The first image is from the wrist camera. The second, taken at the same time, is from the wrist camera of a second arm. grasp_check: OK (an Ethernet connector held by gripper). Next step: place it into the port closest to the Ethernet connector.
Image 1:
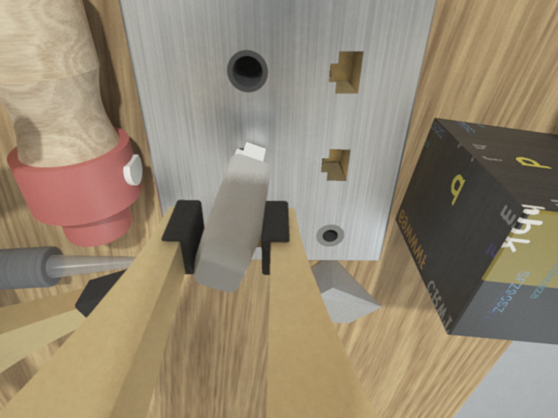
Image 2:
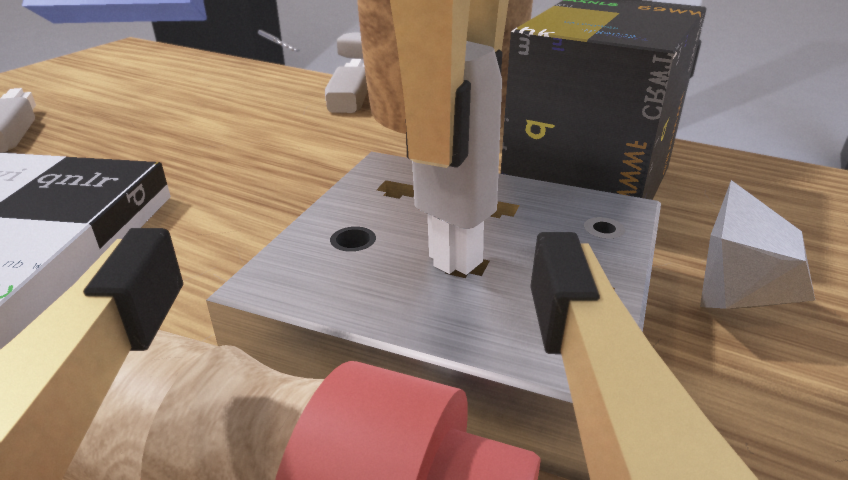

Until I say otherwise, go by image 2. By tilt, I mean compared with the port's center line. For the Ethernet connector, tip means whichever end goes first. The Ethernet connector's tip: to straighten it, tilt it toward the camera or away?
Toward, by 3°.
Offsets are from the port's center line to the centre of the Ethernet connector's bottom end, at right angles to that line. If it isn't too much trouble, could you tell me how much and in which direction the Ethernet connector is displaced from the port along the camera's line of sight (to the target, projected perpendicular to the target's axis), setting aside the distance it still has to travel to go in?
0.7 mm away from the camera
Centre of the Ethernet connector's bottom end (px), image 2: [455, 259]
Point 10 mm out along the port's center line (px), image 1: [248, 179]
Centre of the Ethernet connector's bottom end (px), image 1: [250, 160]
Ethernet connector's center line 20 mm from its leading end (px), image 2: [455, 189]
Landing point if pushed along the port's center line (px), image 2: [455, 261]
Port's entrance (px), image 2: [462, 263]
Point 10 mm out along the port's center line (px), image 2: [463, 228]
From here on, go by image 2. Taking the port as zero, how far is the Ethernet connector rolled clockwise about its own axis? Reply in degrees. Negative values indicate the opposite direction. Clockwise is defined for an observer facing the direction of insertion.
19
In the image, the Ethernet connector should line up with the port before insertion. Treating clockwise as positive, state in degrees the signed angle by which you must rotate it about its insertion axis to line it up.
-19°
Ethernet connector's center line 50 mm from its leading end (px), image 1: [223, 260]
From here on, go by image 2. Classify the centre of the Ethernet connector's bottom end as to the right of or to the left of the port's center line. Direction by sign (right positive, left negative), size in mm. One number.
-1.7
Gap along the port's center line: 0.5 mm
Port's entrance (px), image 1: [250, 164]
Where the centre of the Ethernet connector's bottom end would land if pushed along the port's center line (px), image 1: [250, 159]
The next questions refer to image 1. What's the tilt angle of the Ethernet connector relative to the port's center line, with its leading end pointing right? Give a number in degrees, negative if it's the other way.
3
